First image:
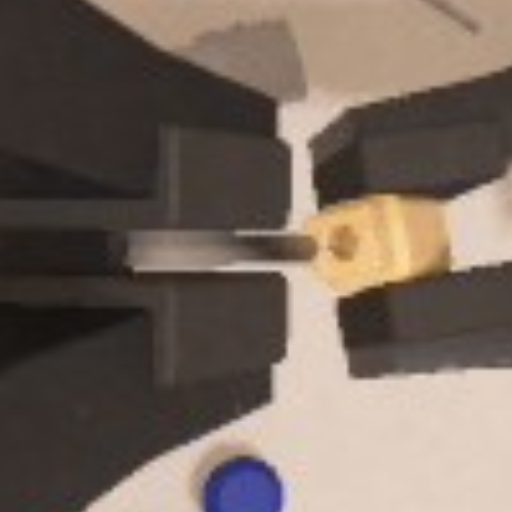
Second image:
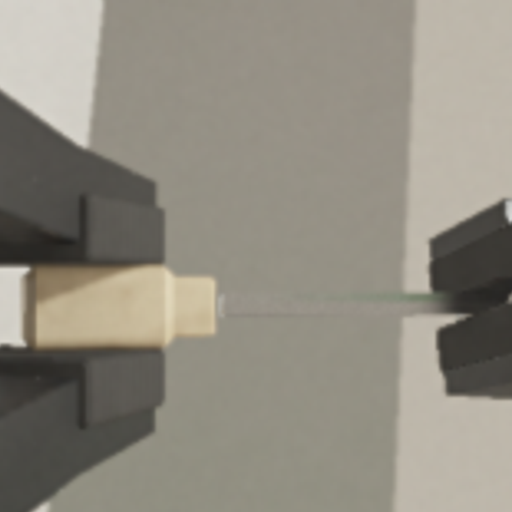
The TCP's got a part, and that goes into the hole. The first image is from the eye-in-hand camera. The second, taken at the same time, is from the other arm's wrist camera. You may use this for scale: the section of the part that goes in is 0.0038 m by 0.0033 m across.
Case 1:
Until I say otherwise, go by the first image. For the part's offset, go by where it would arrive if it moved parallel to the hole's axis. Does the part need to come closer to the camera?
Yes.

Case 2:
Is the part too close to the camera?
No.

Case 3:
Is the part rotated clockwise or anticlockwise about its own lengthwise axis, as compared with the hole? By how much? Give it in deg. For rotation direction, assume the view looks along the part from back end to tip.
Can't tell exactly from this view: probably between 16 deg clockwise and 23 deg anticlockwise. I'd look again from closer, or from another side.

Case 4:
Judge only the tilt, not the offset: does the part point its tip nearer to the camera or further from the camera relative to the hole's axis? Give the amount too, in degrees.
further, 3 deg

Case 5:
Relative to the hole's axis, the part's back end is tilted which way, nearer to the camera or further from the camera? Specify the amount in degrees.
nearer, 3 deg

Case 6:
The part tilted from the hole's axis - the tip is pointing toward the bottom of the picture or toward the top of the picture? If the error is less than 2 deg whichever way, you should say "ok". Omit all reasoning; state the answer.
ok
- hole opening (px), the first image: [340, 242]
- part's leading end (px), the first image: [305, 249]
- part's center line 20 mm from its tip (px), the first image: [232, 248]
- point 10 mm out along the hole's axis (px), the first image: [304, 243]
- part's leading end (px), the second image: [220, 305]
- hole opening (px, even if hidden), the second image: [207, 306]
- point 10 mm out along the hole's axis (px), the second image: [277, 305]
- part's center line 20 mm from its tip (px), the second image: [353, 304]
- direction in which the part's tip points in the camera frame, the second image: [-0.95, -0.01, -0.31]
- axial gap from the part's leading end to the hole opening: 2.7 mm
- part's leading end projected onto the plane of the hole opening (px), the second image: [201, 305]
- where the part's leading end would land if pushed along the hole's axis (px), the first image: [315, 248]
